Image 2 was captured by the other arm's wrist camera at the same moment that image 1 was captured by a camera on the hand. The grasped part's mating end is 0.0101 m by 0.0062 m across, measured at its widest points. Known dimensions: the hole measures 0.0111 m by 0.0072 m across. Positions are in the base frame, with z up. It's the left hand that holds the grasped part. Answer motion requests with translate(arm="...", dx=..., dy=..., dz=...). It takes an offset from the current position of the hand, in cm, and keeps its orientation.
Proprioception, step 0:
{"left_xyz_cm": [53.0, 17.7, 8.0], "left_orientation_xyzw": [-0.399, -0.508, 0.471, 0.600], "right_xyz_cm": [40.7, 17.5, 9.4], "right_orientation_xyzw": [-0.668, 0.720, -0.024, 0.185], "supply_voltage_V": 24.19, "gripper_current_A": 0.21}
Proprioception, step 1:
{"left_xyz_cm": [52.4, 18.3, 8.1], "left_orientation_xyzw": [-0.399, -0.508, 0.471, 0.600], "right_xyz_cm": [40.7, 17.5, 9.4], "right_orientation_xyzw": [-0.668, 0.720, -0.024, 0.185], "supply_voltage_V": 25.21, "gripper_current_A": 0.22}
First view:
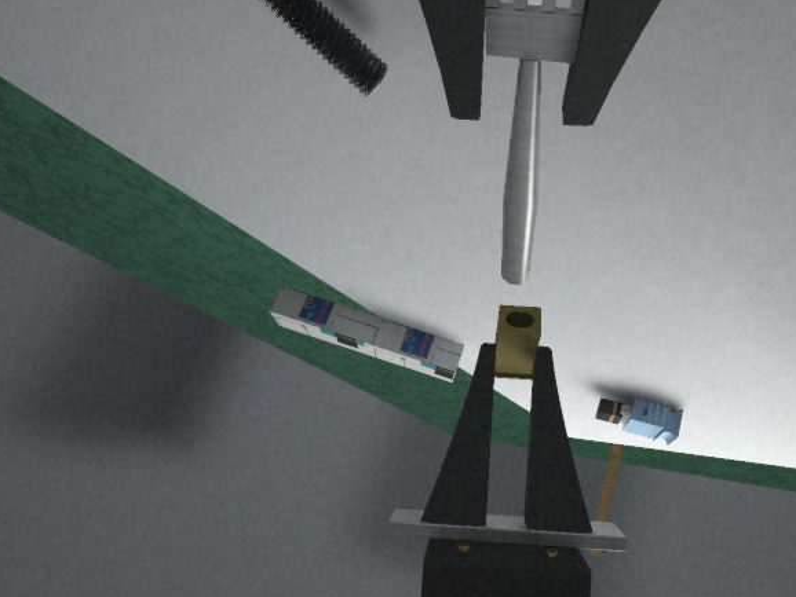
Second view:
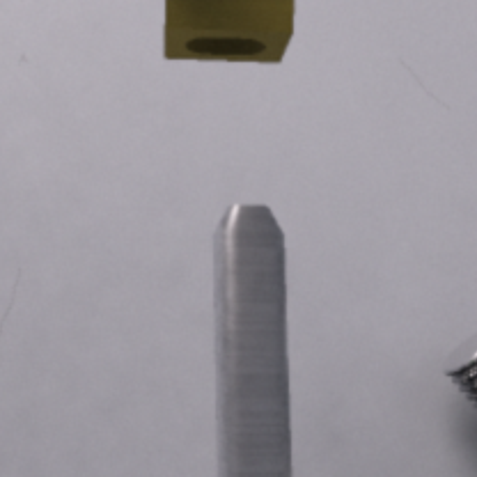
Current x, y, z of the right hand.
[40.7, 17.5, 9.4]
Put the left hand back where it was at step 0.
translate(arm="left", dx=0.6, dy=-0.6, dz=-0.1)
